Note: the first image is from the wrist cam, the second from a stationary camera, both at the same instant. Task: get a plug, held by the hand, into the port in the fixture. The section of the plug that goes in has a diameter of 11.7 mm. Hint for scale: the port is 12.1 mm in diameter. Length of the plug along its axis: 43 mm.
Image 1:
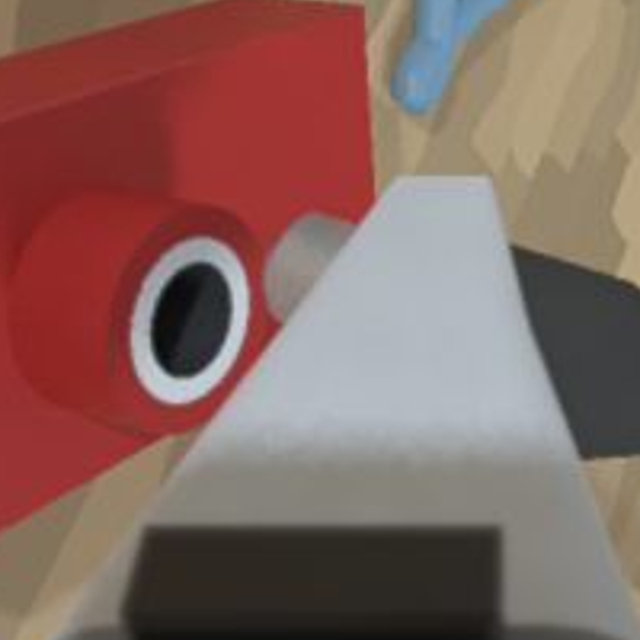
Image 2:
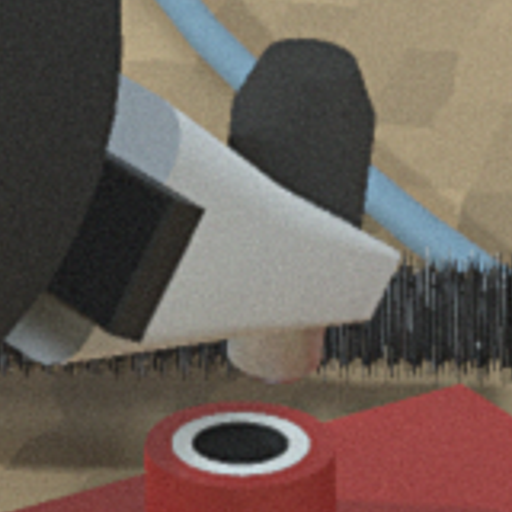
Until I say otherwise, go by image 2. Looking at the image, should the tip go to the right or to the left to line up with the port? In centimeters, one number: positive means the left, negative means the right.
0.4
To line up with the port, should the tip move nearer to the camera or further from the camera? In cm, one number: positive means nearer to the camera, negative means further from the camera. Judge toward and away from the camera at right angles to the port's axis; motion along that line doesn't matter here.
0.8
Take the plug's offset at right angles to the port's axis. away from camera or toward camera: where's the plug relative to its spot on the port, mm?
away from camera, 8 mm
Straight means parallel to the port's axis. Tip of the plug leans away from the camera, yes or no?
Yes
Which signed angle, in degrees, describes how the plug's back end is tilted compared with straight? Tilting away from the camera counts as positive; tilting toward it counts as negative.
-5.2°
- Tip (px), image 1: (288, 263)
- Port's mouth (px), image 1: (192, 320)
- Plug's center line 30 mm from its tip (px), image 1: (547, 352)
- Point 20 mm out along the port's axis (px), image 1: (351, 359)
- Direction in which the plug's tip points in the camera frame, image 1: [-0.87, -0.27, 0.41]
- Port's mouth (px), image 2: (240, 443)
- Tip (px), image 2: (272, 367)
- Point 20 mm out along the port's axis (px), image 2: (240, 295)
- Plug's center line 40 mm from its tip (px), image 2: (307, 80)
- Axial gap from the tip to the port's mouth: 0.7 cm
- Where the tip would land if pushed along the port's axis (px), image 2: (272, 414)
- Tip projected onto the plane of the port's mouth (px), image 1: (238, 253)
